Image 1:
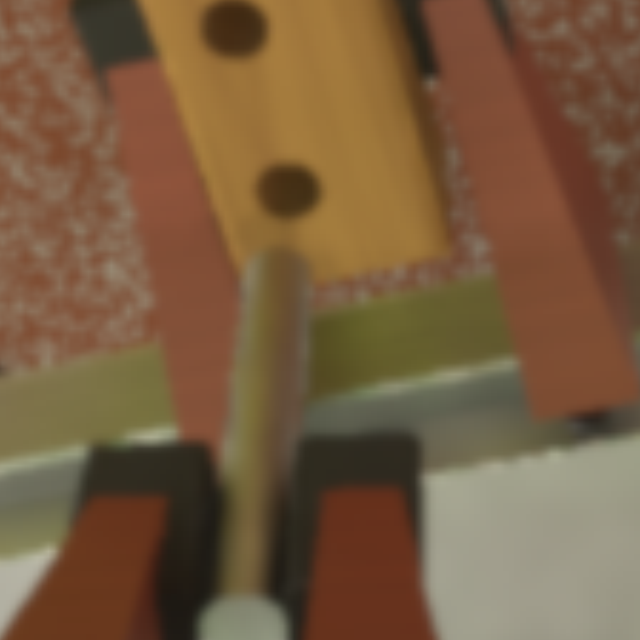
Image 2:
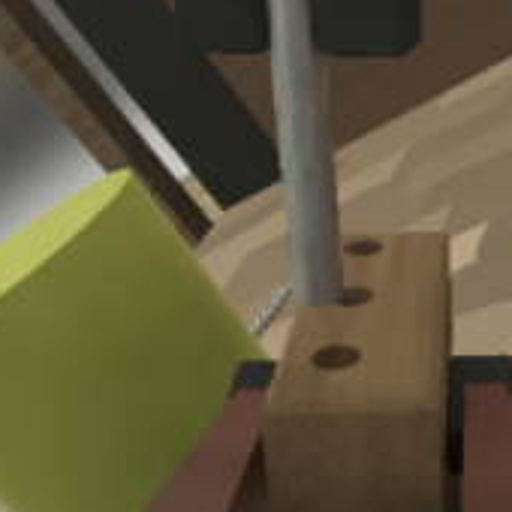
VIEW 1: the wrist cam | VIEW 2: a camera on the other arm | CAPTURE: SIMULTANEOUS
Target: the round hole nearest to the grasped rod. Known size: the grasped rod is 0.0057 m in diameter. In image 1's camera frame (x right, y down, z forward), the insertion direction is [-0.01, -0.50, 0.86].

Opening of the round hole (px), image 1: (288,190)
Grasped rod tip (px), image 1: (279,274)
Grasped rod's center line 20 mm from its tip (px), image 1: (264,422)
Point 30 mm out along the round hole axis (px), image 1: (265,399)
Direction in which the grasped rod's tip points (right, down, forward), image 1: [-0.02, -0.51, 0.86]
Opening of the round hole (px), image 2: (336,357)
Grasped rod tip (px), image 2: (318,295)
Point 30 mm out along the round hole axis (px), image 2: (315,106)
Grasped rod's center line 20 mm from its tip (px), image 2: (304,121)
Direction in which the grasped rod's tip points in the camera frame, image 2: [0.01, 0.93, 0.37]
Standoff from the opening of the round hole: 9.1 mm
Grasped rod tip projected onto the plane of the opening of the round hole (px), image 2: (325,368)
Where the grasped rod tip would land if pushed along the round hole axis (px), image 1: (285,217)
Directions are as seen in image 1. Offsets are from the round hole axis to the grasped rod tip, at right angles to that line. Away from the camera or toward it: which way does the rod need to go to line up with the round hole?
toward
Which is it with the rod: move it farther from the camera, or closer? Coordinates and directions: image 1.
Move it closer to the camera, 2.7 mm.
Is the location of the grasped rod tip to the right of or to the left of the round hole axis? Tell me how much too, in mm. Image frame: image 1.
0.0 mm
